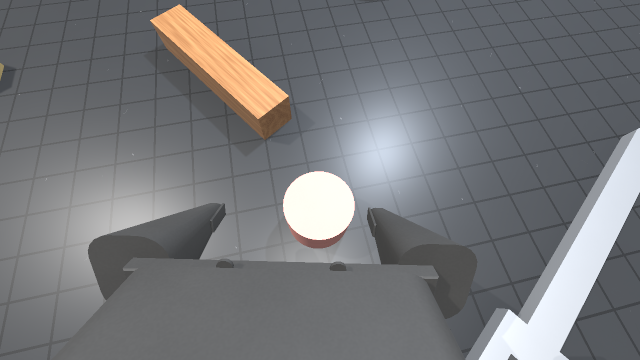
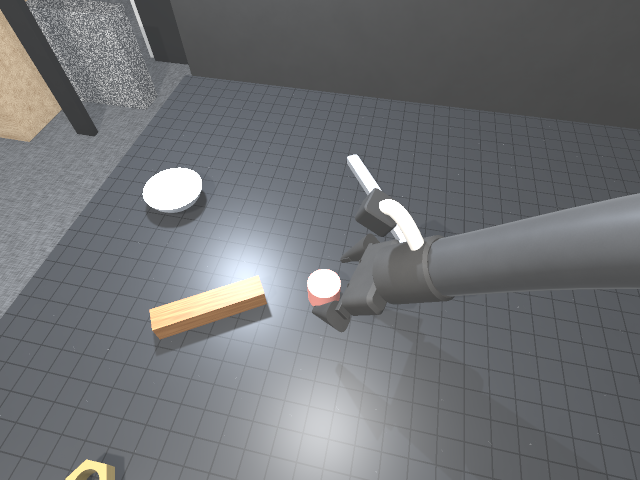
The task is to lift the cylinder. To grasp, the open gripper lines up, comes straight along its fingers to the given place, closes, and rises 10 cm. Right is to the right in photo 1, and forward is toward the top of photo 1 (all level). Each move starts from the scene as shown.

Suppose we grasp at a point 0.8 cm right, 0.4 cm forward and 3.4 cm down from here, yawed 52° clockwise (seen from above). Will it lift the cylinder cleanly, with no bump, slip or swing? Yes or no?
Yes

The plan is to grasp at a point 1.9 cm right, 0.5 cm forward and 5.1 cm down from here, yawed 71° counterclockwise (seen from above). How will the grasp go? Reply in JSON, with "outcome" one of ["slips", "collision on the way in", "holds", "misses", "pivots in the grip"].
{"outcome": "holds"}

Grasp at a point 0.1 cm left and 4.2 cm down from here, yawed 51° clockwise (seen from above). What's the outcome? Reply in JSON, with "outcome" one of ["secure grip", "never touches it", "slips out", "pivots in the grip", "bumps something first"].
{"outcome": "slips out"}

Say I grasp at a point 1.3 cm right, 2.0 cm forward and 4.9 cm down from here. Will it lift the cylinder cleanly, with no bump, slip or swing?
Yes.

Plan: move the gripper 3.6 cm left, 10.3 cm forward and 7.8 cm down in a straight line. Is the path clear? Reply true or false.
false

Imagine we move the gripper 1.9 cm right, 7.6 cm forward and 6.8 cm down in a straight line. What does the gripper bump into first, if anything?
The cylinder
